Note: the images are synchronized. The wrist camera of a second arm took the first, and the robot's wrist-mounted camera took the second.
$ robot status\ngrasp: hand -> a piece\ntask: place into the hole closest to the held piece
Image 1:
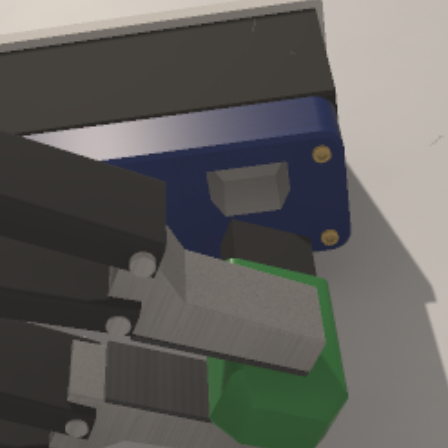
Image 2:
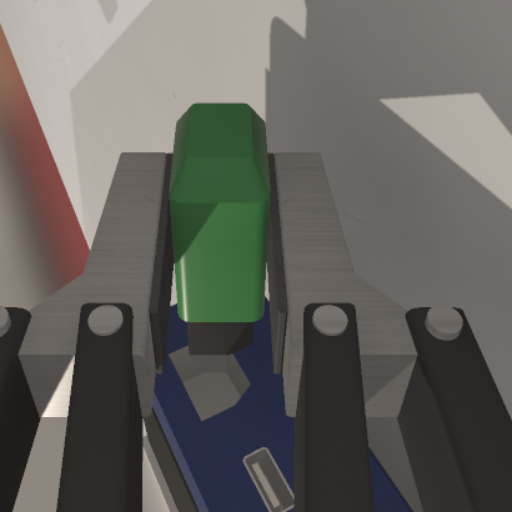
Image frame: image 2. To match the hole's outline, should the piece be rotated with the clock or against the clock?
against
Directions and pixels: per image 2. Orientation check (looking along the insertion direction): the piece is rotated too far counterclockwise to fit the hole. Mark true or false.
False
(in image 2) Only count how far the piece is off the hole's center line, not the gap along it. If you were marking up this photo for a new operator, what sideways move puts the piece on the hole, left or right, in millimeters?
Left, 3.4 mm
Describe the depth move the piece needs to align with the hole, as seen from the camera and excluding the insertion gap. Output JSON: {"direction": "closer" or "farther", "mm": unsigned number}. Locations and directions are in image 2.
{"direction": "closer", "mm": 2.4}
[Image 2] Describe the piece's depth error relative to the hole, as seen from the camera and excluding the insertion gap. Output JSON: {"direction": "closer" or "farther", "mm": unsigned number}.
{"direction": "farther", "mm": 2.4}
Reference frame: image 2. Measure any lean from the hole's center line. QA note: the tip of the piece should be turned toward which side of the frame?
Right
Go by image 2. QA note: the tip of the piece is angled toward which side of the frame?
Left
